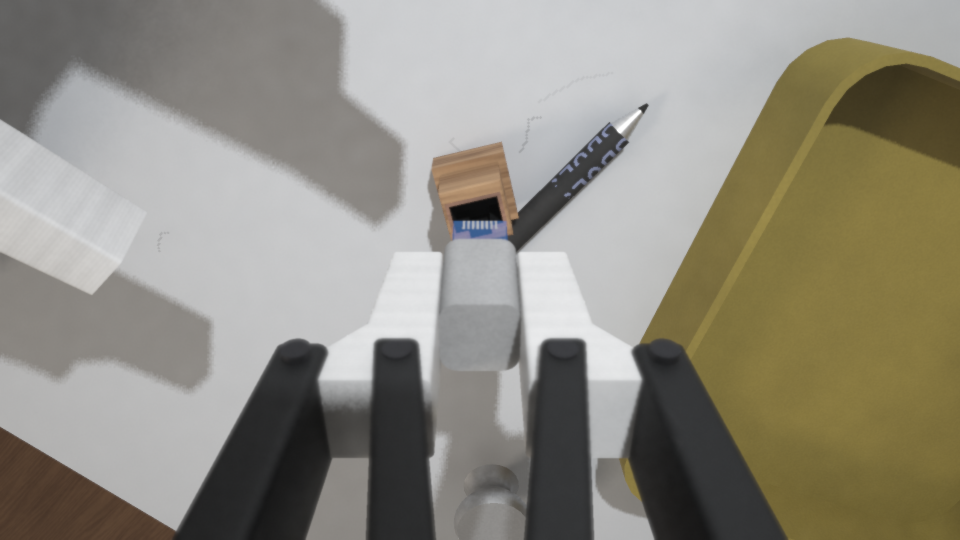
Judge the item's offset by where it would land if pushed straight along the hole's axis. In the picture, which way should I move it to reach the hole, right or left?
left

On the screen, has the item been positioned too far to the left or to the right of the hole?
It has been positioned too far to the right.

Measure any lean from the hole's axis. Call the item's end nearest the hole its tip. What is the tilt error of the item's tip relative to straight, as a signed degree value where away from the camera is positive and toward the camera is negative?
-7°

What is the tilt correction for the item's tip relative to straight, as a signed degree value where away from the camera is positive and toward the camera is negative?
+7°

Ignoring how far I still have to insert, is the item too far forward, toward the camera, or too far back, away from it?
It's too far forward.

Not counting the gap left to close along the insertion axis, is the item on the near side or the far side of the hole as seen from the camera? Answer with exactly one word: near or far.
near

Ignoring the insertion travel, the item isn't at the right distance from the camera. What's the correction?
Move it farther from the camera.

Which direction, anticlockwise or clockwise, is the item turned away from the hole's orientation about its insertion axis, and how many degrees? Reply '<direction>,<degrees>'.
clockwise,13
